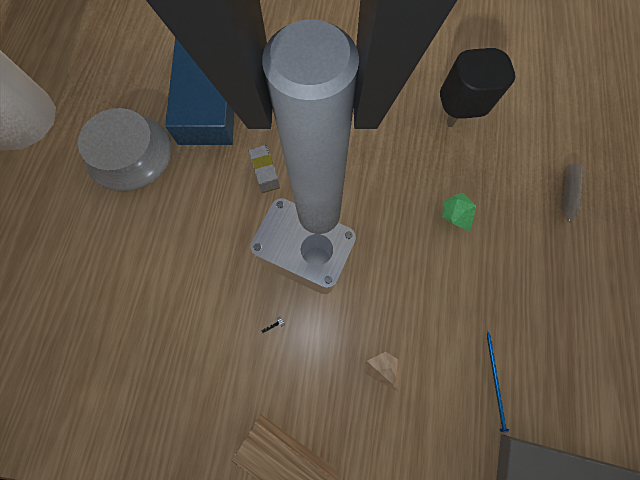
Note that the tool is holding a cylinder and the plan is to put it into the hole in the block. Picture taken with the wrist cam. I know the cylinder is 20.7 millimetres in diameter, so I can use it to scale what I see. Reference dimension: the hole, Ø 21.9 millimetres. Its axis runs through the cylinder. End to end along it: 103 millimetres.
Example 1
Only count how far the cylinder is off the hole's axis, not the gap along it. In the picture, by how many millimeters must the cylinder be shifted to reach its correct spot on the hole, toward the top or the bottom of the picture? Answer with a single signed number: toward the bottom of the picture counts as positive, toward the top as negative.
+2.3 mm
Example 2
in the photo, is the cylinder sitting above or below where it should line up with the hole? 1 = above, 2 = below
1
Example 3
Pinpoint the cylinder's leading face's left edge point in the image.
(302, 215)
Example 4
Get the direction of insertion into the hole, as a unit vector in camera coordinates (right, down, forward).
[-0.04, 0.27, 0.96]
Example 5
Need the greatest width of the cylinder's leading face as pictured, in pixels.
34 px
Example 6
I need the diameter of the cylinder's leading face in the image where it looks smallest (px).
31 px
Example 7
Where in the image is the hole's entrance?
(316, 249)
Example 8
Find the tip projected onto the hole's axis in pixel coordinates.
(319, 219)
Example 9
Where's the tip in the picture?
(319, 215)
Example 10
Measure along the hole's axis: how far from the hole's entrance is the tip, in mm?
Unclear from nearly end-on: probably 53 to 77 mm. A side view would settle it.
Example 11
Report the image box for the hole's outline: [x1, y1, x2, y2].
[300, 233, 333, 265]
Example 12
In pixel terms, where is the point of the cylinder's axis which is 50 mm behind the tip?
(316, 168)
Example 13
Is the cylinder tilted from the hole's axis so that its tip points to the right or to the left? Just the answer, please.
right
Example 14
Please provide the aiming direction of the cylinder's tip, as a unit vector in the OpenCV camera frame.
[0.00, 0.27, 0.96]
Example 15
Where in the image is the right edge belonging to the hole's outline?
(333, 249)
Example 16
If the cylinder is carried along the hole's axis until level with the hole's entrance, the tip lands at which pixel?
(316, 246)
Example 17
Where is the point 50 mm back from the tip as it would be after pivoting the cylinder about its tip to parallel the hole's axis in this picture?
(322, 169)
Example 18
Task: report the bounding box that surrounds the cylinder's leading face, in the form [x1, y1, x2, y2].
[302, 199, 335, 231]
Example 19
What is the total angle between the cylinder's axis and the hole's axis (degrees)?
2.4°
